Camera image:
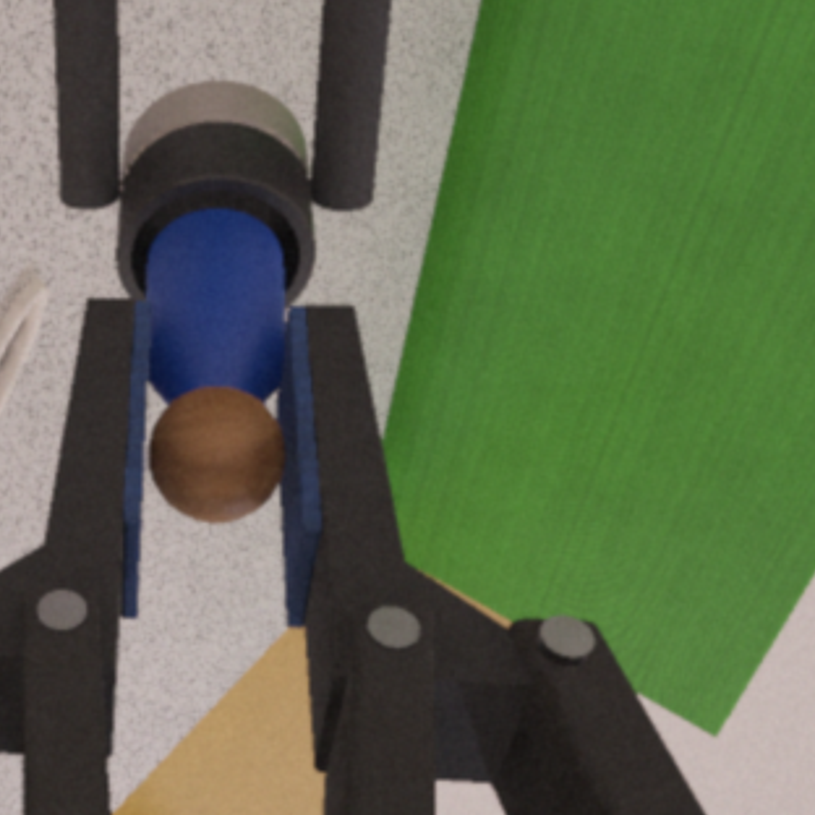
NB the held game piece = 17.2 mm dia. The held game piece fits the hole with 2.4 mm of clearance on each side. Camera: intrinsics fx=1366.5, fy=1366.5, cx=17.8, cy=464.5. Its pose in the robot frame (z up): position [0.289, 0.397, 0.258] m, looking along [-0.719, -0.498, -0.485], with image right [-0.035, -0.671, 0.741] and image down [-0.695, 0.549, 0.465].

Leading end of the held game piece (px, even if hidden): [214, 261]
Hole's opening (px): [214, 260]
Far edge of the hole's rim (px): [215, 325]
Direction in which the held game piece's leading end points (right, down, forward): [0.09, -0.72, 0.69]
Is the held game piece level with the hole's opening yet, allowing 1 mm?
Yes
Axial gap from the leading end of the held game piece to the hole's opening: 0.2 mm
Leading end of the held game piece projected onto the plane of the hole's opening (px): [214, 260]
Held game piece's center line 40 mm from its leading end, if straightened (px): [216, 484]
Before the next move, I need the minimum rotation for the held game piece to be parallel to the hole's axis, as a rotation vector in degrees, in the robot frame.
[0, 0, 0]
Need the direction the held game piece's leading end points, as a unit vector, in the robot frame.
[0.00, -0.80, -0.60]
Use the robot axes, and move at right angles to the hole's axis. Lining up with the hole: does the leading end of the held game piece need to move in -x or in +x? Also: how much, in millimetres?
0.0 mm
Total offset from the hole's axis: 0.0 mm
